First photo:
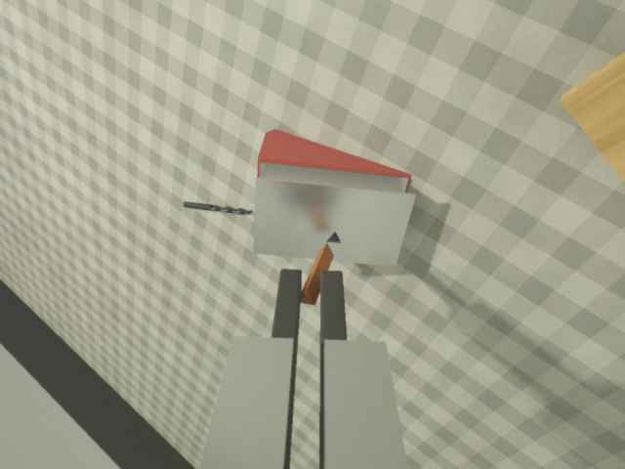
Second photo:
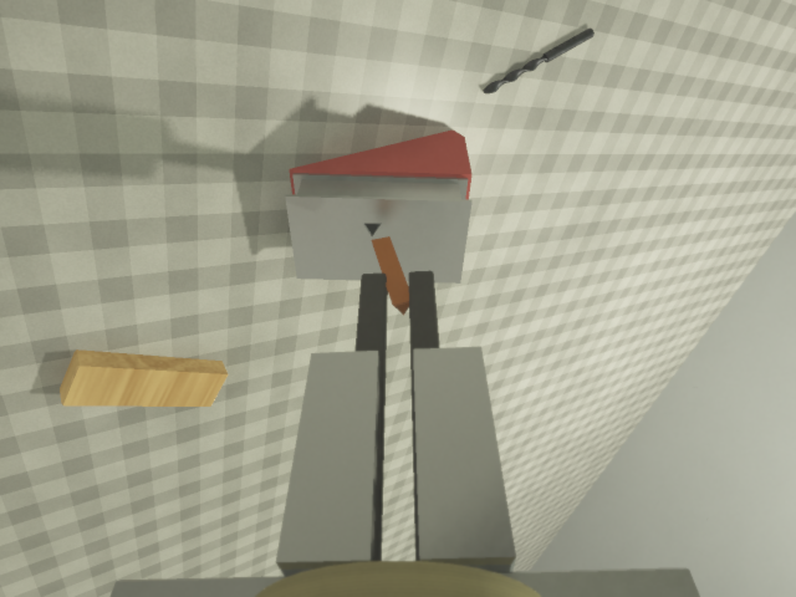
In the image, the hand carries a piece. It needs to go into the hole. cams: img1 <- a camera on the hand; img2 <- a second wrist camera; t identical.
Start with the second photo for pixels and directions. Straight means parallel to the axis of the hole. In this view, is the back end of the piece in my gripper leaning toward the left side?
No

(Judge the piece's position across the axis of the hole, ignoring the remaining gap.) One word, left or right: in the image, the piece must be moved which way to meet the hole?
left

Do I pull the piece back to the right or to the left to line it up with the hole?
left

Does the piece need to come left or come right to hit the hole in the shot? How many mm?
Left, 4 mm
